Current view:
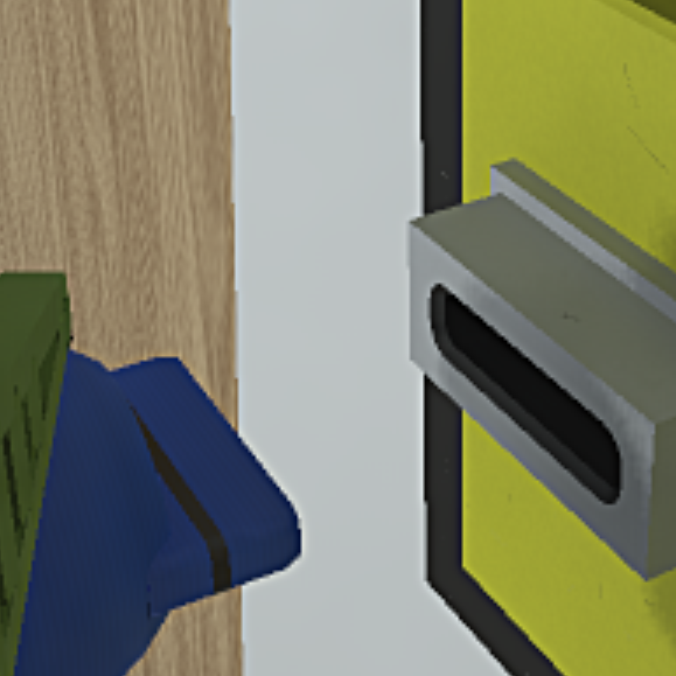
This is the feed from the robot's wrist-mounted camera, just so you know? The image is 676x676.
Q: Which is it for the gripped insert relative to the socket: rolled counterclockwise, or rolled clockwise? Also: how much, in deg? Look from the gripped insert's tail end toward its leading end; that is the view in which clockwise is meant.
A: Counterclockwise, 1 deg

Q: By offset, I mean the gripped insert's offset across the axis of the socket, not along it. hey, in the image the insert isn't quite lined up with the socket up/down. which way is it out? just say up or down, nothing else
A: up

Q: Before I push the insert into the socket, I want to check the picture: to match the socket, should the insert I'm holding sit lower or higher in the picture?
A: lower

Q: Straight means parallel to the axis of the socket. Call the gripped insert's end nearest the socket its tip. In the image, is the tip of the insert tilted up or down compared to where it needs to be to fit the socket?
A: down

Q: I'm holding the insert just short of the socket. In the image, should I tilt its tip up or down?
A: Up

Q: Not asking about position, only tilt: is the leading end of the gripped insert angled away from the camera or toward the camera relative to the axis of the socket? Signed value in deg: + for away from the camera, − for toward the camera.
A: -1

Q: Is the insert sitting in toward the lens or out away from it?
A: out

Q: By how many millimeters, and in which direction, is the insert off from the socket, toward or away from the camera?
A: 2.9 mm away from the camera
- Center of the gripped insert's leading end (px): x=233, y=451
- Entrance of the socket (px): x=518, y=388
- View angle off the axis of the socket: 63 deg
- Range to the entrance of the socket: 15.4 cm
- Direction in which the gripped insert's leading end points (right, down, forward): [0.86, -0.20, 0.46]
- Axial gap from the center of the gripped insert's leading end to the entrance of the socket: 24.7 mm
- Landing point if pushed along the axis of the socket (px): x=491, y=359
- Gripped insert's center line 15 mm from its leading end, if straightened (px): x=54, y=514
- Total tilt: 2 deg
